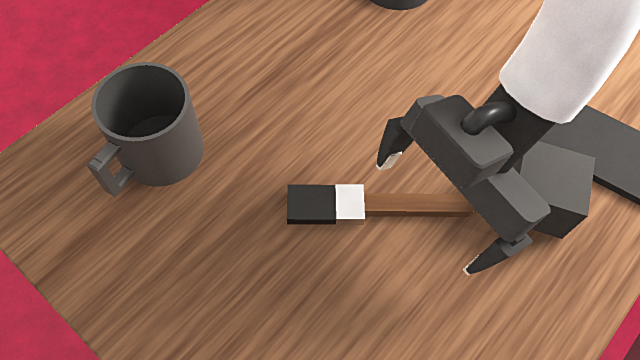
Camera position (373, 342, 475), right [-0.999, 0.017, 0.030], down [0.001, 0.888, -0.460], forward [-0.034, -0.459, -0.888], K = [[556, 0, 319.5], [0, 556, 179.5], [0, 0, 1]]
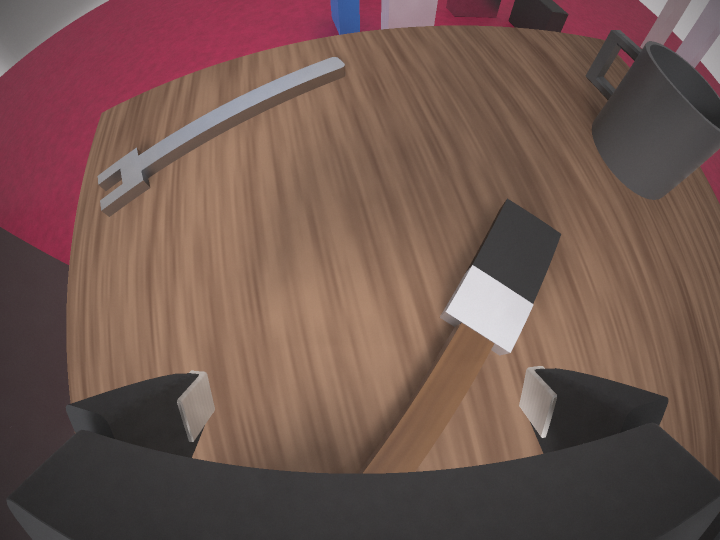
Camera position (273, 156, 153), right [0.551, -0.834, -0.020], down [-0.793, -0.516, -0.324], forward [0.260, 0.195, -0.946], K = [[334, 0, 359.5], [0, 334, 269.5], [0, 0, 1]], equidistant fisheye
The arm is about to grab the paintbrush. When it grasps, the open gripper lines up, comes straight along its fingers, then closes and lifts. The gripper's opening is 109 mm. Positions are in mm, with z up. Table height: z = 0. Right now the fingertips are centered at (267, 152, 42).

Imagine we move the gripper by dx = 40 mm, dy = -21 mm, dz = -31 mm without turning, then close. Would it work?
No
